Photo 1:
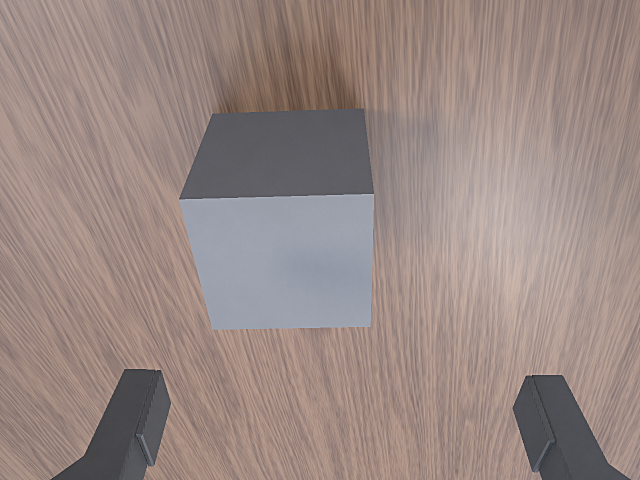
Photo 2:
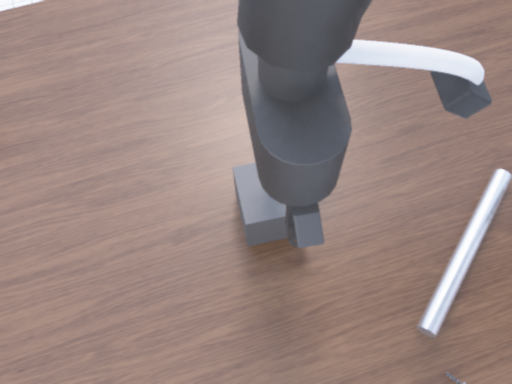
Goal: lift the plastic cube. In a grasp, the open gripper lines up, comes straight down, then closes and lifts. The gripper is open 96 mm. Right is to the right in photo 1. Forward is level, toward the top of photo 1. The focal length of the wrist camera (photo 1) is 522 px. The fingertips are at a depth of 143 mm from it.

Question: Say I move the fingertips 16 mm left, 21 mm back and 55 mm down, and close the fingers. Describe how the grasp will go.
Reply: The fingers miss it, and close on air.

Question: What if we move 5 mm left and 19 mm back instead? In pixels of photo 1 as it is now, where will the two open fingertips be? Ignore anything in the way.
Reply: (161, 425) and (485, 430)

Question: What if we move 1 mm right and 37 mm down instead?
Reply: (195, 291) and (488, 295)

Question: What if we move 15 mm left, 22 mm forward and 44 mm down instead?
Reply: (141, 226) and (448, 230)

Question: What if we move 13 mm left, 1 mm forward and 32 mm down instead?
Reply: (149, 300) and (449, 304)

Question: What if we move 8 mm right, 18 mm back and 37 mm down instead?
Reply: (225, 327) and (499, 330)

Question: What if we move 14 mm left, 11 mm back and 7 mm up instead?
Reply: (116, 429) and (464, 434)
